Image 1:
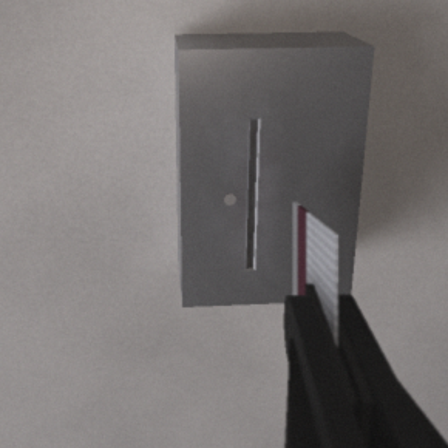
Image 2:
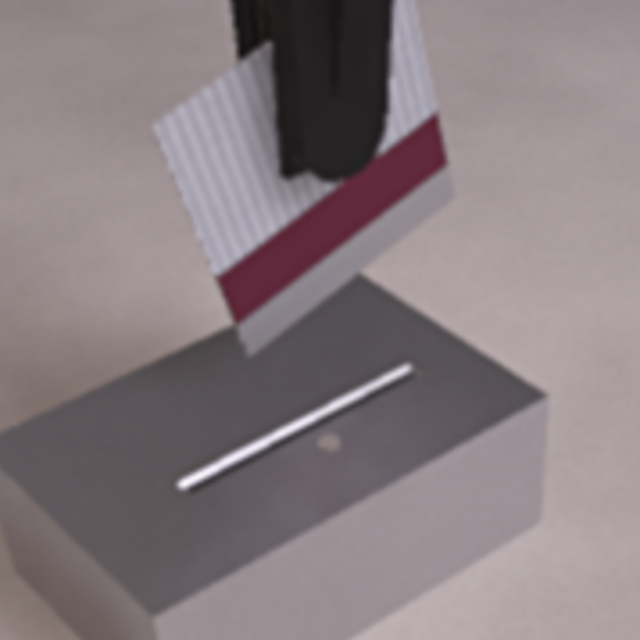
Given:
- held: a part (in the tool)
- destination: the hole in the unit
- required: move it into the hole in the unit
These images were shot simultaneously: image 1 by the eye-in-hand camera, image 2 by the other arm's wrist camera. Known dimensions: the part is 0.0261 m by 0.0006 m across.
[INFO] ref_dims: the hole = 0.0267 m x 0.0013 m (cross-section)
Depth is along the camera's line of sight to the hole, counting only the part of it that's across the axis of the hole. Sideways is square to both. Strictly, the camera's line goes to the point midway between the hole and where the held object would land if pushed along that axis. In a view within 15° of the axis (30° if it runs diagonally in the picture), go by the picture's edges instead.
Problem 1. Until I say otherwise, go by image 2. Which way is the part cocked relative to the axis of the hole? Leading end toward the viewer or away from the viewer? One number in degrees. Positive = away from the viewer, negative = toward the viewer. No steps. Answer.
11
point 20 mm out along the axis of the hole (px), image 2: [286, 235]
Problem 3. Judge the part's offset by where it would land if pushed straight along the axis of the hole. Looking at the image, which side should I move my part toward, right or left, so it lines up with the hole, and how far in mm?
Left, 5.6 mm
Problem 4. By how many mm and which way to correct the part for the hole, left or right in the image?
5.6 mm left
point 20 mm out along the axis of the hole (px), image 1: [275, 256]
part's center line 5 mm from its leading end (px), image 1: [300, 292]
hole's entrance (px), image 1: [252, 198]
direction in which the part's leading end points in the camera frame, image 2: [0.18, 0.51, 0.84]
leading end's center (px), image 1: [294, 283]
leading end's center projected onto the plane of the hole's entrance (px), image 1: [282, 255]
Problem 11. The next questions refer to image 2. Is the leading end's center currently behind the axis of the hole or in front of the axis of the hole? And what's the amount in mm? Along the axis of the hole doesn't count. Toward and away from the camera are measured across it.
behind, 10.9 mm
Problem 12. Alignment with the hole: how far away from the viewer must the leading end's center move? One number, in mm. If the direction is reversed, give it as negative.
-10.9
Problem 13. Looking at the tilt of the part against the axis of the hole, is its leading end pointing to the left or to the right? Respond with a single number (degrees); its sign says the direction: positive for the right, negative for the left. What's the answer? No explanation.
11
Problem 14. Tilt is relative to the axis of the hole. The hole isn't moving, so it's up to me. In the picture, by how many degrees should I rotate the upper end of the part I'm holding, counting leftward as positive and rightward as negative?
-11°
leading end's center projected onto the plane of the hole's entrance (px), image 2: [358, 354]
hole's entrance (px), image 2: [305, 426]
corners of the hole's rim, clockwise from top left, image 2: [182, 484], [409, 367], [417, 372], [190, 491]
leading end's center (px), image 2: [353, 273]
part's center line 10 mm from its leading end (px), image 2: [328, 190]
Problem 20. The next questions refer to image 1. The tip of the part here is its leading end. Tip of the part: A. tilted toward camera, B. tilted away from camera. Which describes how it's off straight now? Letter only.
B
